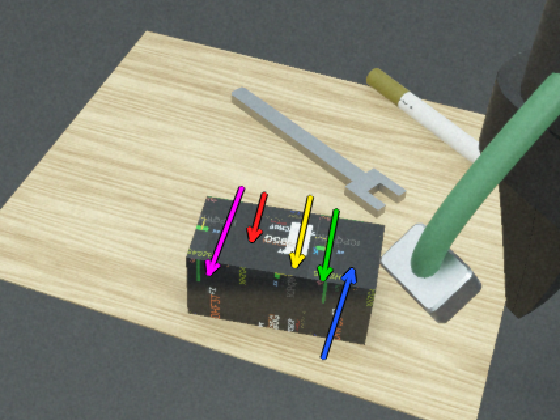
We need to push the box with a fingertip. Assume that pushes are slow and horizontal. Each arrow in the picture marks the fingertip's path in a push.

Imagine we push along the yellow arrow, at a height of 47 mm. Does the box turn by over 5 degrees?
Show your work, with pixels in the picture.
The push goes from (310, 197) to (294, 265).
In the picture, it goes mostly down.
The center of mass is at (285, 269). Projected to the push's height, it's at (286, 250).
The push's line passes right of the center of mass.
Pushing down, right of the center of mass, turns it clockwise.
Answer: Yes.
